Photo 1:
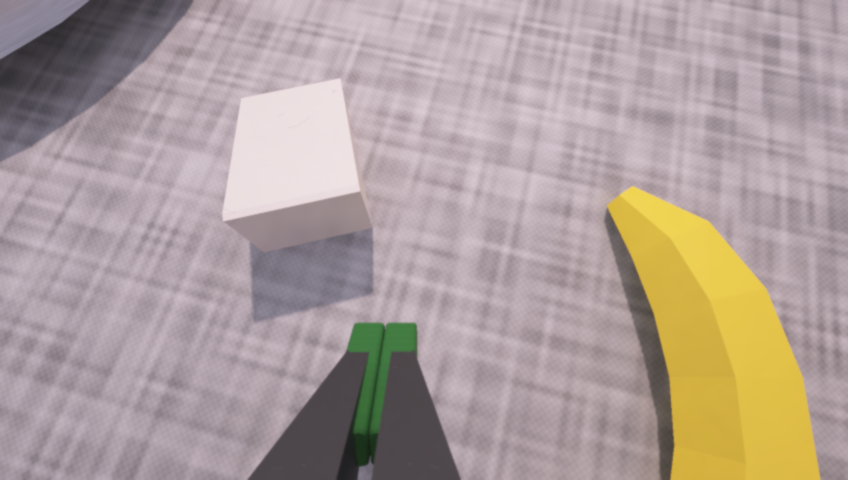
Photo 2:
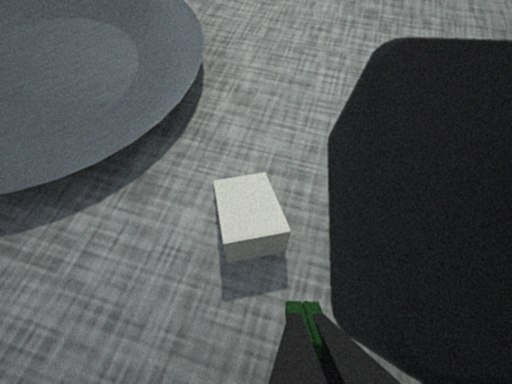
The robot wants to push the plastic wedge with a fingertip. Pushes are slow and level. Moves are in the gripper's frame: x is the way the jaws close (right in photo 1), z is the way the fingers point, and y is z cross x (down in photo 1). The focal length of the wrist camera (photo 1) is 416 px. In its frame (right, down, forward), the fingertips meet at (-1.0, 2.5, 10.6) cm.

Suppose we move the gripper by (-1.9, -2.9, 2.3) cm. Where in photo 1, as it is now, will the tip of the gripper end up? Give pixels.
(322, 205)

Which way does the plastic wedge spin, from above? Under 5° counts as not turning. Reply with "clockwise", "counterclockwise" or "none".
none
